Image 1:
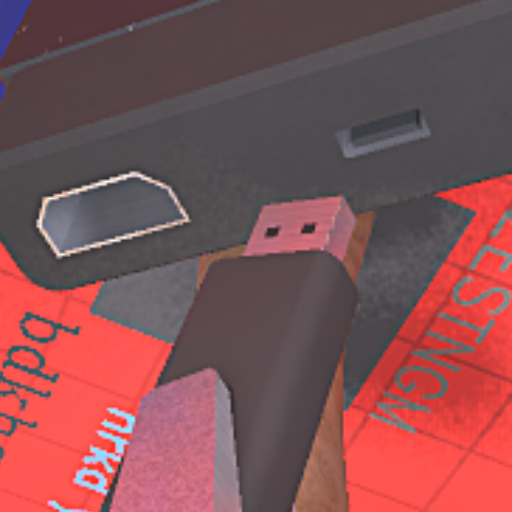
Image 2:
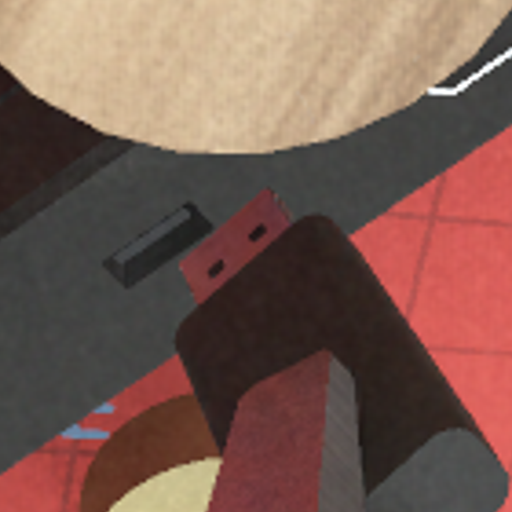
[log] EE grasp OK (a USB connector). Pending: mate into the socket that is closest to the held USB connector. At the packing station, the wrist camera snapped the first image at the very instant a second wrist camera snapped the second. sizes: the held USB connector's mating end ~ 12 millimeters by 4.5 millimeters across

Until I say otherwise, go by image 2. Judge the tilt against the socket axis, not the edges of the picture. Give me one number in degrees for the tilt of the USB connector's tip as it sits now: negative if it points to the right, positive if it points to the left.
+11°
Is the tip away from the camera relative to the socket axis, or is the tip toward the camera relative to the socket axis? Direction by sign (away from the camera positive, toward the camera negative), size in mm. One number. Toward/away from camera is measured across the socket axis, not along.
-6.9
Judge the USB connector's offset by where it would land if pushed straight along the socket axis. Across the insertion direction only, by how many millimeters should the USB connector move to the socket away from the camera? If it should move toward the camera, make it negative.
+6.9 mm
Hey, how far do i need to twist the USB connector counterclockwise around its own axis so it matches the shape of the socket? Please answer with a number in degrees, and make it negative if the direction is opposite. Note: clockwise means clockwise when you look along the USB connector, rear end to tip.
0
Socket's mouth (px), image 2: [158, 245]
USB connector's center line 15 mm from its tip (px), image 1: [276, 298]
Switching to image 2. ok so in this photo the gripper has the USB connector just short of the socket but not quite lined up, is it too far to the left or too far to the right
too far to the right
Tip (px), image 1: [309, 212]
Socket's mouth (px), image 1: [382, 133]
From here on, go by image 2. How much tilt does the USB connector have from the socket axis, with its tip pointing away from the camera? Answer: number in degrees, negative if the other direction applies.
+6
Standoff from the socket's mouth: 10.0 mm
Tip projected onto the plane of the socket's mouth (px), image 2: [227, 181]
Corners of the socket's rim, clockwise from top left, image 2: [99, 263], [190, 200], [216, 228], [126, 290]
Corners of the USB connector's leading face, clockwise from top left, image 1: [263, 204], [343, 194], [357, 220], [277, 229]
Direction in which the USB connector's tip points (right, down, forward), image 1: [0.34, -0.53, 0.78]
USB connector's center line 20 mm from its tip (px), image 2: [292, 343]
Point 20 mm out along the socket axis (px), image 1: [377, 236]
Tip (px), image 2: [235, 237]
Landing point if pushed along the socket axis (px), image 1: [315, 163]
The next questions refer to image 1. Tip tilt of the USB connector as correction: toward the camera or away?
As correction, the tip should be tilted 5° away from the camera.
